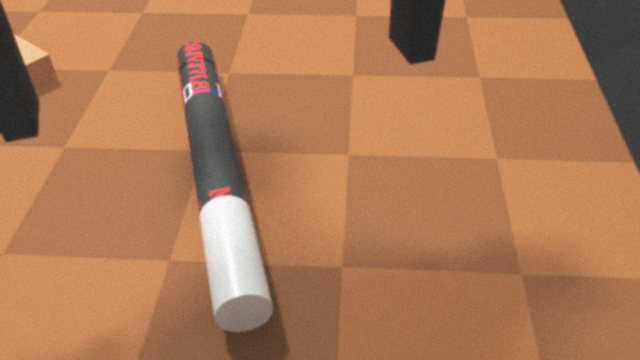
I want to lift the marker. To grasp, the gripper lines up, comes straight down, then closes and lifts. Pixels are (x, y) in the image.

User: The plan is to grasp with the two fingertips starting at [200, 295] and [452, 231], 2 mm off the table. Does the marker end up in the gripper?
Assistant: Yes.
